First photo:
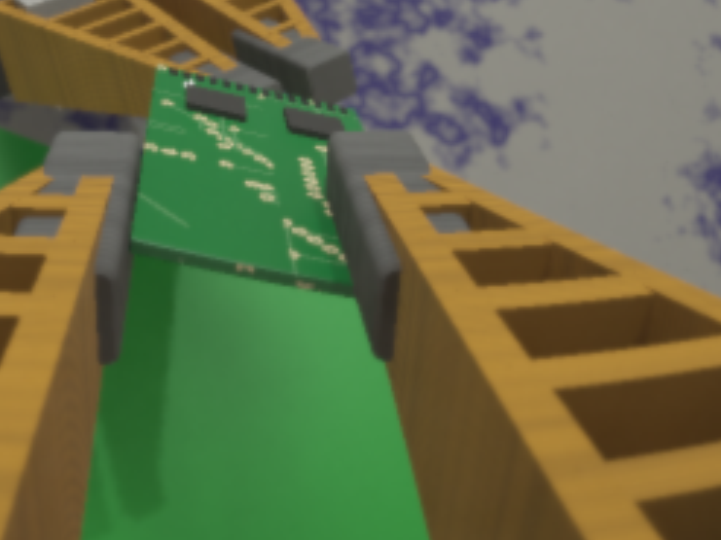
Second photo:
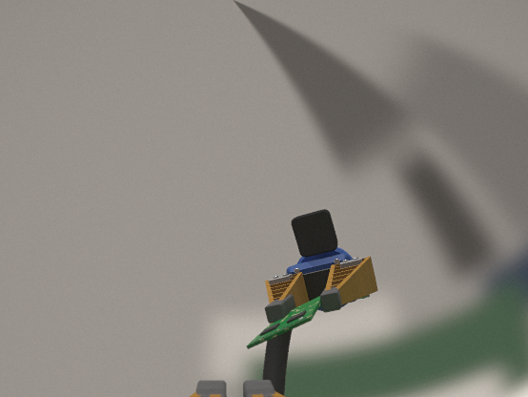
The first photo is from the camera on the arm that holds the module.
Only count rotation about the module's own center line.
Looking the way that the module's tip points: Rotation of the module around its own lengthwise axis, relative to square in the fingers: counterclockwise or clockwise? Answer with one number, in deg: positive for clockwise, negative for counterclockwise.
14
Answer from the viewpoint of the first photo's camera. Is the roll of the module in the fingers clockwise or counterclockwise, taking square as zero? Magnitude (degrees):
14 degrees clockwise
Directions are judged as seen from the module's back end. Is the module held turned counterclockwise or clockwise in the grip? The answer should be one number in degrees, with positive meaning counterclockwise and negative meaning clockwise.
-14
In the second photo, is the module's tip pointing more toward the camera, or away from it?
Toward
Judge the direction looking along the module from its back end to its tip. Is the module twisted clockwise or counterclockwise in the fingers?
Clockwise
